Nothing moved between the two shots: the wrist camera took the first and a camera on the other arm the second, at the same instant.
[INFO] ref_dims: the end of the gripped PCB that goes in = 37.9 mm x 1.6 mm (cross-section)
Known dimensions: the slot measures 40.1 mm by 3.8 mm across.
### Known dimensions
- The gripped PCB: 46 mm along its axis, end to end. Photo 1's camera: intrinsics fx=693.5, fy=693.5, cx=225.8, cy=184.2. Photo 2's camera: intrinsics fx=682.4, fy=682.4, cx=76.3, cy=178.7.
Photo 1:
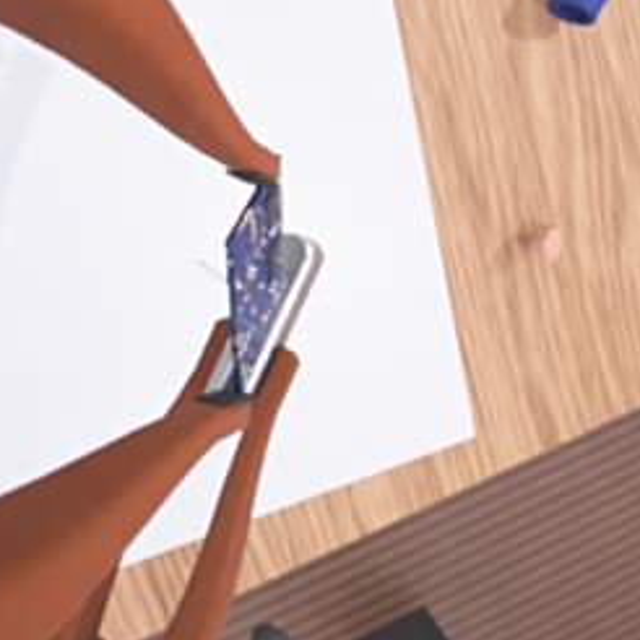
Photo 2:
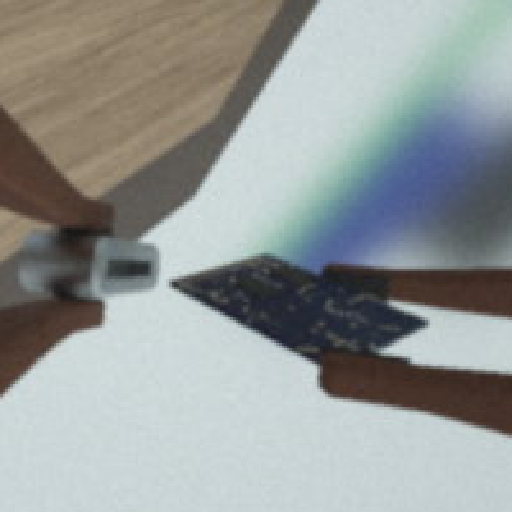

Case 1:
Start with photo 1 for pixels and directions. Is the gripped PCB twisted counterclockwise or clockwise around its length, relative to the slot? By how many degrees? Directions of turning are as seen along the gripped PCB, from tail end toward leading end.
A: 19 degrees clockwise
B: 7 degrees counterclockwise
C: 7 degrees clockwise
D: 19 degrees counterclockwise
D

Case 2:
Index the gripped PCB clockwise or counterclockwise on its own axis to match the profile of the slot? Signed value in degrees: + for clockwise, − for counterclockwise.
19

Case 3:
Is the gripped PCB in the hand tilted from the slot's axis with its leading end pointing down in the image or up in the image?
up

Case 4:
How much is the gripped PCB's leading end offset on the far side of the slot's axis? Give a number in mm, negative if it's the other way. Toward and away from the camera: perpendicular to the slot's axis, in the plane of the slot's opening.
-10.2

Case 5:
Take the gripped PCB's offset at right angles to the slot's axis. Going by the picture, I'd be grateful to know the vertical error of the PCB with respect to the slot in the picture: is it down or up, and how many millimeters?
Up, 31.0 mm

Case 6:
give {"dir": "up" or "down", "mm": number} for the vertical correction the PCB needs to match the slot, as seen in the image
{"dir": "down", "mm": 31.0}

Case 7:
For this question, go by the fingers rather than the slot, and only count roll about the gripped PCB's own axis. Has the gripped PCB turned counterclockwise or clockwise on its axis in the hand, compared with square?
counterclockwise

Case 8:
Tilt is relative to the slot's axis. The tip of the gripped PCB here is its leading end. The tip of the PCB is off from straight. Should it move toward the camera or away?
toward

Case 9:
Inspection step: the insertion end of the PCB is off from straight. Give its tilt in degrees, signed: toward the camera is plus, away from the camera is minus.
-5°
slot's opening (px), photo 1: (252, 334)
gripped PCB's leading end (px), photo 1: (281, 220)
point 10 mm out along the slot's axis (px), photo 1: (240, 336)
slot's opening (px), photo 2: (132, 268)
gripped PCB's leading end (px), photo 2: (219, 268)
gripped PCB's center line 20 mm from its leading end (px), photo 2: (284, 298)
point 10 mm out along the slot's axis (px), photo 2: (176, 273)
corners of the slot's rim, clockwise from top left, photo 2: (108, 259), (152, 261), (151, 276), (106, 278)
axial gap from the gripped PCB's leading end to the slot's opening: 15.1 mm
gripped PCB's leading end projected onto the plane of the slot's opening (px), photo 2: (162, 262)
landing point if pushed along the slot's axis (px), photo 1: (296, 226)
